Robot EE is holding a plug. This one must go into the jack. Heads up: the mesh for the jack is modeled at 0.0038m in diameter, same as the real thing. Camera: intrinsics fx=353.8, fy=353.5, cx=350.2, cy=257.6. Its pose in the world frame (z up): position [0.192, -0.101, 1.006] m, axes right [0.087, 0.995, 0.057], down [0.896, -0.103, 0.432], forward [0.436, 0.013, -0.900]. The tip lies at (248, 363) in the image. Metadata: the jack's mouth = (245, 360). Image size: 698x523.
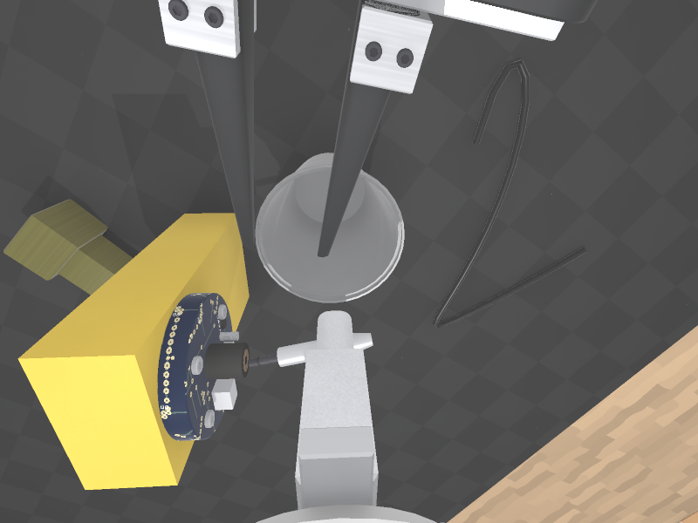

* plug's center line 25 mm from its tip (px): (304, 352)
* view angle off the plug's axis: 69°
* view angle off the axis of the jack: 77°
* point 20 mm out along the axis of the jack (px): (292, 358)
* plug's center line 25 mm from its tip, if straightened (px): (306, 361)
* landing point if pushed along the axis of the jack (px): (246, 363)
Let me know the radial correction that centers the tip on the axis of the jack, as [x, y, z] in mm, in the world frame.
[-1.8, 0.2, 0.1]
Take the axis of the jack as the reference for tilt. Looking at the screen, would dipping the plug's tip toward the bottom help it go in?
No
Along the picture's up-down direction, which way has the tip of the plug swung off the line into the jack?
Downward
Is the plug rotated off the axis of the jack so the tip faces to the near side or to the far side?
far side
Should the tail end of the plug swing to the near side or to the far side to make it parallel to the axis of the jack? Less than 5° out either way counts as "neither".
far side
